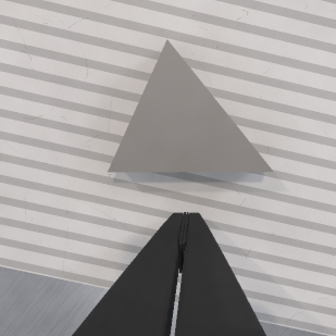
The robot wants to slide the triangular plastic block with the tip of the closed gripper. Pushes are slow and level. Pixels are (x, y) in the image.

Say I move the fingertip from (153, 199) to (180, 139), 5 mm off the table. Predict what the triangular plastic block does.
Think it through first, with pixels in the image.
In the image, it goes mostly up.
The center of mass is at (184, 126).
The push's line passes through the center of mass.
Pushing up, through the center of mass, slides it with almost no turn.
Answer: It slides along with almost no turn.
